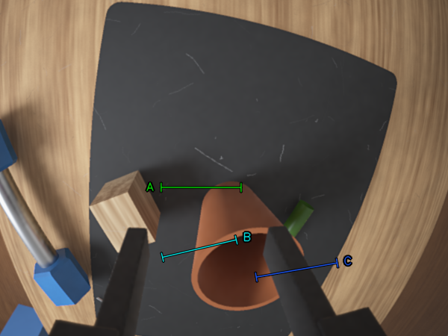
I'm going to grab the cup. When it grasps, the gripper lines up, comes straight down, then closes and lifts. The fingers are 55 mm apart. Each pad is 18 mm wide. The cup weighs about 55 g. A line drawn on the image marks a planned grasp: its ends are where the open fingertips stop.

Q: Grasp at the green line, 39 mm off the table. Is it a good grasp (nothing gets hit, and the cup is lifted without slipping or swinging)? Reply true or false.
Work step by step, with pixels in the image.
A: Open fingertips: (161, 187) and (241, 187)
Way in: a finger hits the cup at (259, 232).
Answer: false
